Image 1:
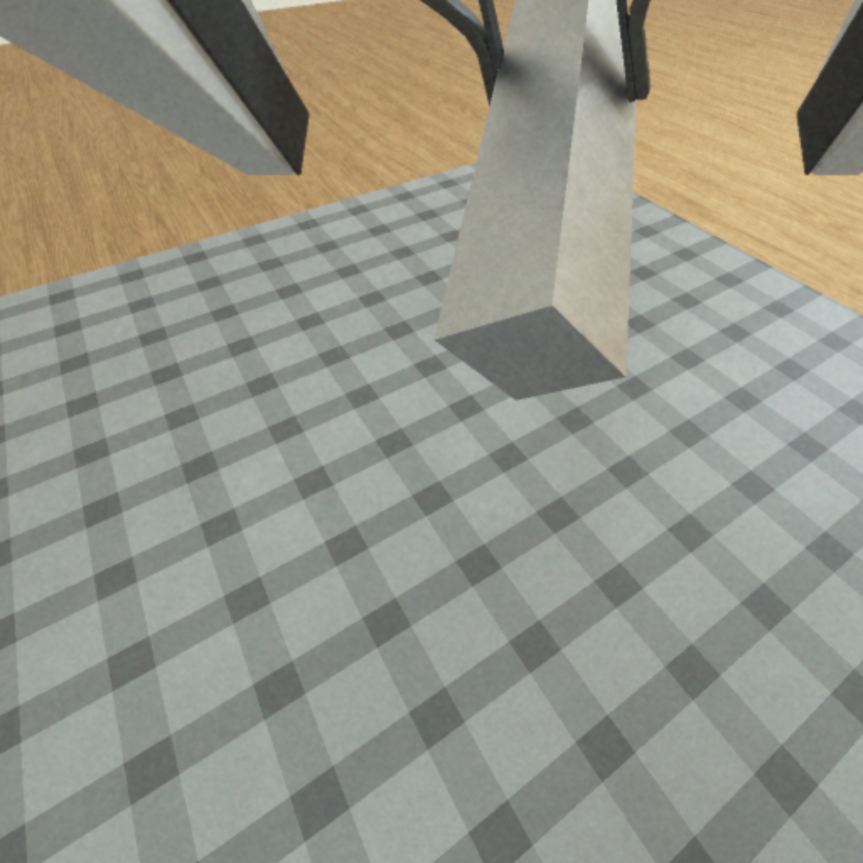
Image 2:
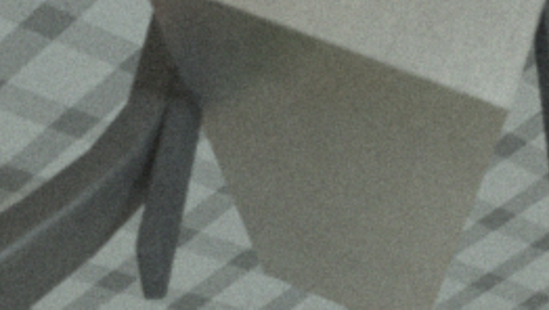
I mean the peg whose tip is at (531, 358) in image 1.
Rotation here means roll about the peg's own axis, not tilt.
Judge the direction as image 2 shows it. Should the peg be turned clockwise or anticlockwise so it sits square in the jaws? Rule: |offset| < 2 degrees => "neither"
Anticlockwise
